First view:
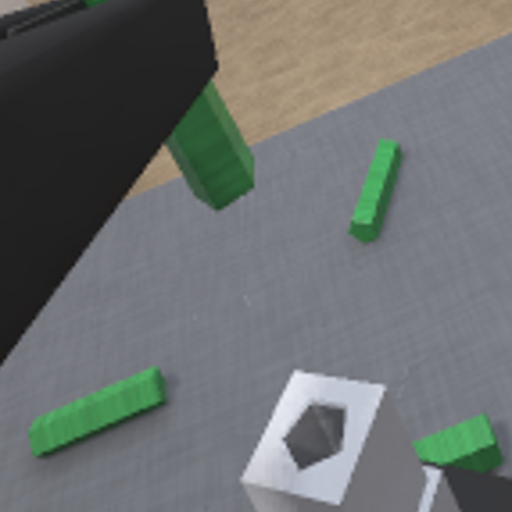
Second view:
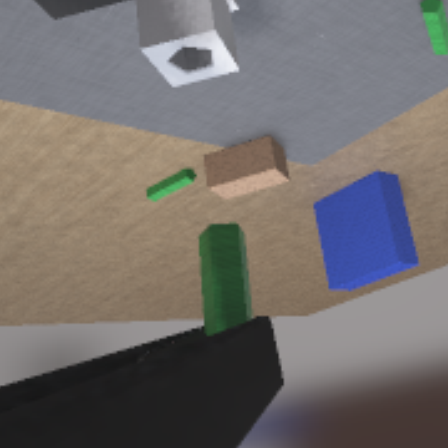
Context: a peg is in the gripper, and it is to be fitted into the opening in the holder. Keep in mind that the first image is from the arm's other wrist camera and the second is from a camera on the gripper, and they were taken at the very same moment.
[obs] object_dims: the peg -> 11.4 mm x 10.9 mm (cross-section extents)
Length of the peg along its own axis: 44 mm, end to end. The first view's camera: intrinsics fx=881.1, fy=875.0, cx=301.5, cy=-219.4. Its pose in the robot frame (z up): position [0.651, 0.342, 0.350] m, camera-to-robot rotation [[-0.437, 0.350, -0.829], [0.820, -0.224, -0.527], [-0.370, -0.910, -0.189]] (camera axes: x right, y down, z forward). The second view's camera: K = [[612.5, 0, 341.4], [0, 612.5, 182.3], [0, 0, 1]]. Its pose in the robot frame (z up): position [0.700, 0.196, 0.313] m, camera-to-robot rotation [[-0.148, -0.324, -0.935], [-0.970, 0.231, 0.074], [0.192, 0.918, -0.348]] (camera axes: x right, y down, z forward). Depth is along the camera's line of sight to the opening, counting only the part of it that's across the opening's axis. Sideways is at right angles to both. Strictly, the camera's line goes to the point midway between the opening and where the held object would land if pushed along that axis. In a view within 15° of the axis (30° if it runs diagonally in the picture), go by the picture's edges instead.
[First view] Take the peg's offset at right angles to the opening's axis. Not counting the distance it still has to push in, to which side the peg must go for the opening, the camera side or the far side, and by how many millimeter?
To the camera side, 4.1 mm.
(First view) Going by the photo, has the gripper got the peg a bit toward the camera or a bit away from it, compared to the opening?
A bit away from the camera, 4.1 mm.
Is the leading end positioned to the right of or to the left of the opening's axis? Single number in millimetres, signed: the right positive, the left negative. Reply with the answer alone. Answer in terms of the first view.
4.7
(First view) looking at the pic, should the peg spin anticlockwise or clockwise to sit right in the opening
clockwise
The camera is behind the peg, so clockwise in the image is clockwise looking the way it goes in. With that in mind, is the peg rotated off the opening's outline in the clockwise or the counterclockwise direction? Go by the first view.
It's rotated off in the counterclockwise direction.
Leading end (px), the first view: (229, 185)
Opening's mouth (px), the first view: (315, 432)
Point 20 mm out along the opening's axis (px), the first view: (271, 340)
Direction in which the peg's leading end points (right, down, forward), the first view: [0.39, 0.88, 0.27]
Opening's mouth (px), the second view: (192, 60)
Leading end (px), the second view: (222, 230)
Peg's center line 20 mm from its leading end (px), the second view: (228, 309)
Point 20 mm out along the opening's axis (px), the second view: (201, 126)
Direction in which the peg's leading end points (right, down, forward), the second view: [-0.16, -0.89, 0.43]
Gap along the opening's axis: 46.3 mm
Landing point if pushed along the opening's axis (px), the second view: (201, 71)
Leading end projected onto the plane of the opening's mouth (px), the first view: (329, 398)
